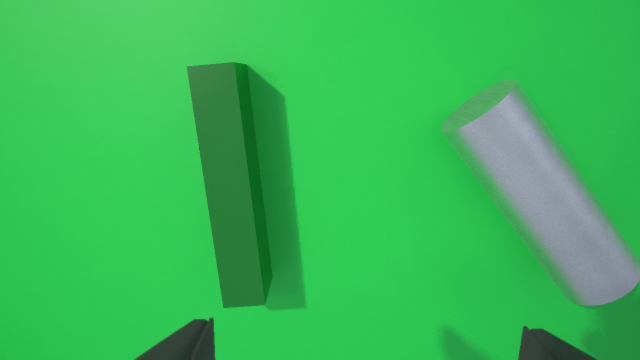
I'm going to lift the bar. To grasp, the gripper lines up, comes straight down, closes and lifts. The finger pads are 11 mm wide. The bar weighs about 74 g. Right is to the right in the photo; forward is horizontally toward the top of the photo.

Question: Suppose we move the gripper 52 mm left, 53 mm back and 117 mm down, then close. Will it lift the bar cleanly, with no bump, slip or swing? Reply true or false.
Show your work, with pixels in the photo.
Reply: Open fingertips: (179, 296) and (312, 300)
Their height above the table: 25 mm
Way in: clear.
The fingers overlap it by 6 mm from their tips.
Width at the pads: 21 mm
Once gripped, the pads press on it head-on.
Weight: about 74 g
Center of mass: (235, 185), 58 mm horizontally from the middle of where it's gripped
The pads can hold that.
Answer: true
